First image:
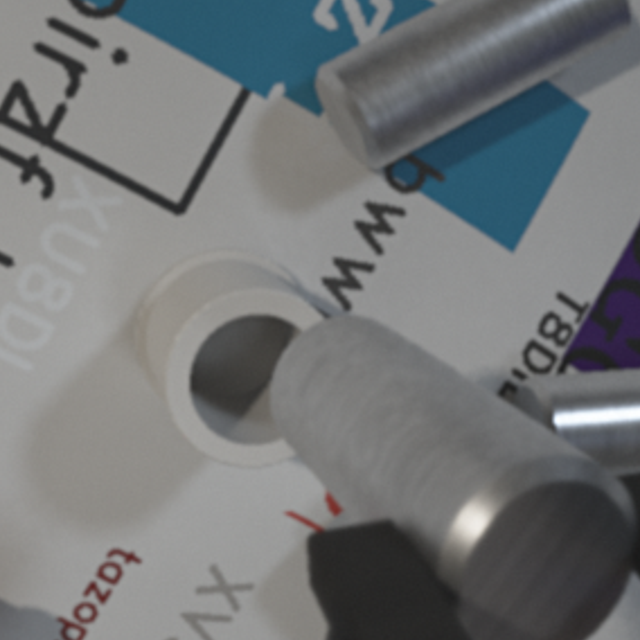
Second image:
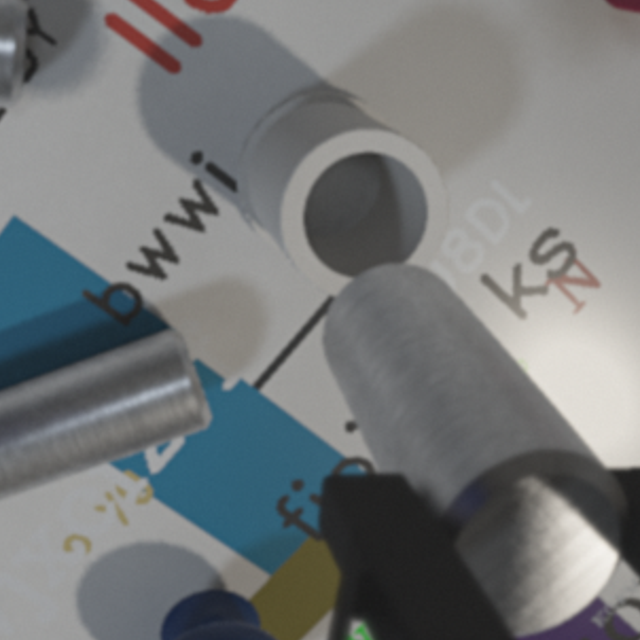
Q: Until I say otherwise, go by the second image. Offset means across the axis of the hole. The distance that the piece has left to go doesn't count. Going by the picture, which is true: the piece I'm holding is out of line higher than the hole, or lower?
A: lower

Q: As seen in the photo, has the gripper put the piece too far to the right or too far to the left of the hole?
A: It has put it too far to the left.

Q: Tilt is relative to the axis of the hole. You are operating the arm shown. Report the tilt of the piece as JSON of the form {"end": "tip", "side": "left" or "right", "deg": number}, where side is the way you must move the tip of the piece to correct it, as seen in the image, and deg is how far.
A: {"end": "tip", "side": "left", "deg": 3}

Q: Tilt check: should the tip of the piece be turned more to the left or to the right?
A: left
